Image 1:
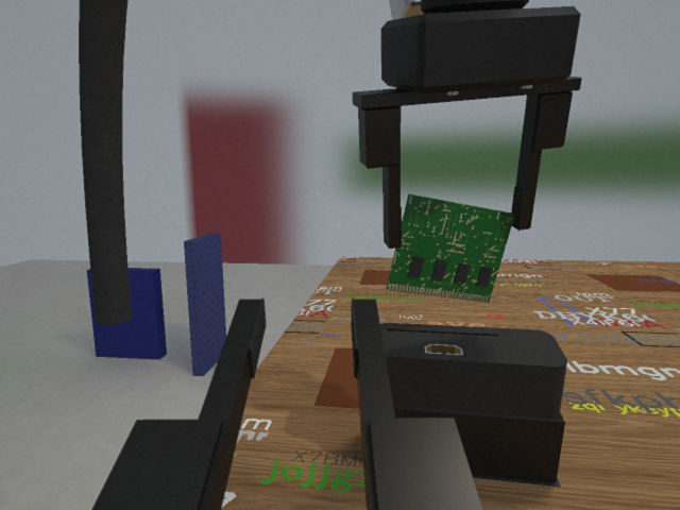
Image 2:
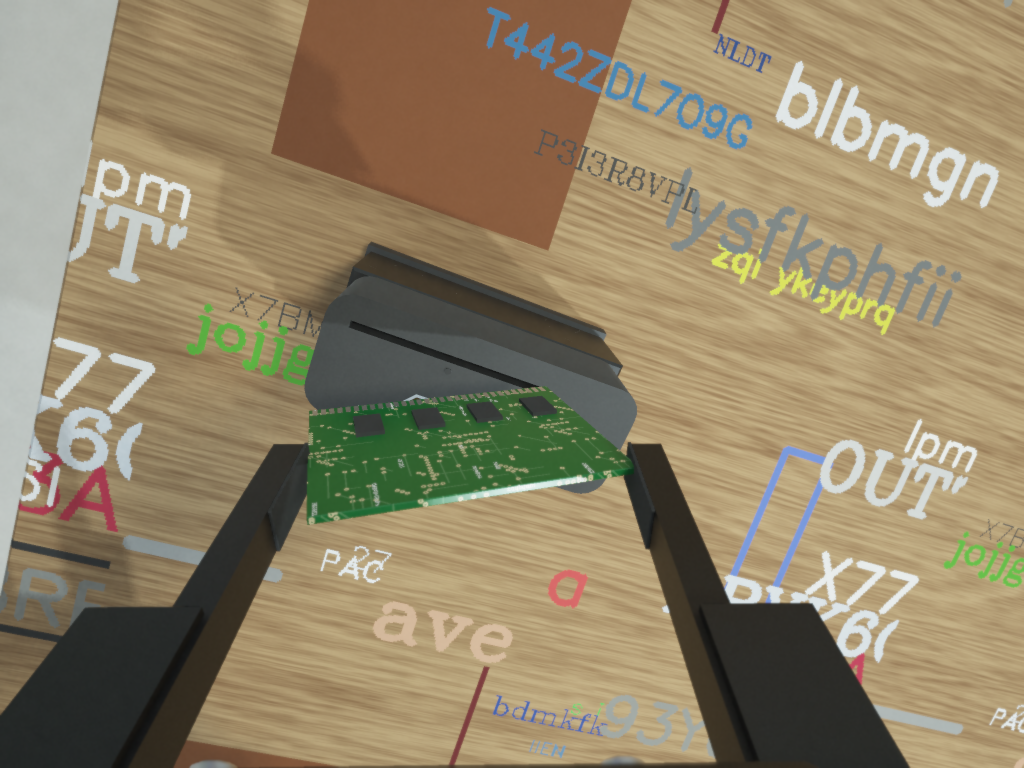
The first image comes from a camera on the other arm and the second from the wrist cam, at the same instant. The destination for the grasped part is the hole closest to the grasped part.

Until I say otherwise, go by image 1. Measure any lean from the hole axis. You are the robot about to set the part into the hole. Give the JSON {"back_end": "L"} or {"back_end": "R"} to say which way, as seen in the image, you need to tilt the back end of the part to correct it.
{"back_end": "L"}
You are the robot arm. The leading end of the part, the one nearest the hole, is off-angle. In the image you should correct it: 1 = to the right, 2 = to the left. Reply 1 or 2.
1
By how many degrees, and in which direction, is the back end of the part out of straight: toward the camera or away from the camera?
7°, away from the camera
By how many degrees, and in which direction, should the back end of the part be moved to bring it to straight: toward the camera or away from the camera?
7°, toward the camera
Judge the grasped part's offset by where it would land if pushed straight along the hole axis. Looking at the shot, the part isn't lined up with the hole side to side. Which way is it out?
Left
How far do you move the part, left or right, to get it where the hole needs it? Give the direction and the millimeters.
2.4 mm right
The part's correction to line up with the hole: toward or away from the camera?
Away
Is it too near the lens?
Yes
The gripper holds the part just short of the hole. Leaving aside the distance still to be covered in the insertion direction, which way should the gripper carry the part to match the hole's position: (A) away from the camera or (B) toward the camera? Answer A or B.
A
